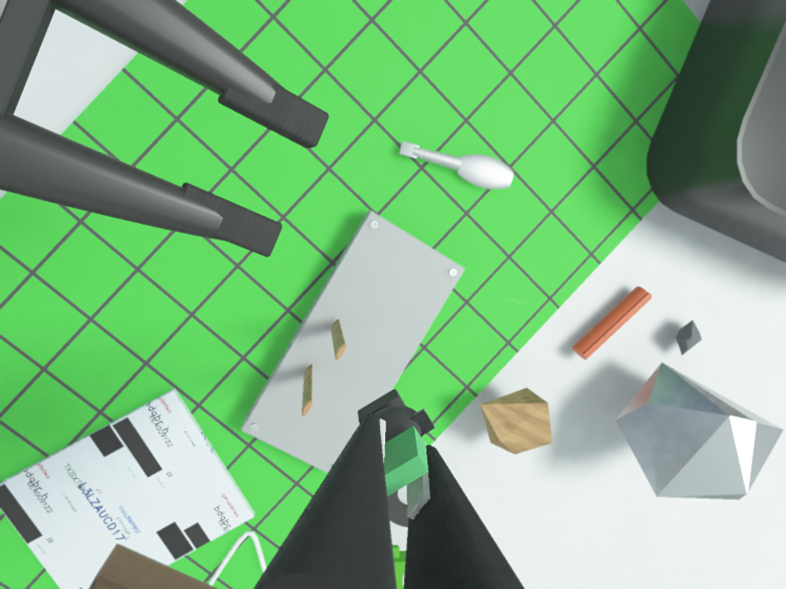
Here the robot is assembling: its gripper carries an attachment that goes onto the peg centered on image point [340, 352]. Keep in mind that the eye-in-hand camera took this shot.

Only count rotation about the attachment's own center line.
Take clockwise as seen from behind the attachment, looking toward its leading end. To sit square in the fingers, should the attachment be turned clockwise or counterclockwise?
counterclockwise
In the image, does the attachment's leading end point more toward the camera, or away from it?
away
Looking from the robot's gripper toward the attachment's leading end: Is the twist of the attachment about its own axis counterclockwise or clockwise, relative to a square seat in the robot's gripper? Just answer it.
clockwise
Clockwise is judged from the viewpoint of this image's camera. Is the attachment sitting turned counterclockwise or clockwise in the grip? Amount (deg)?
clockwise, 29 degrees
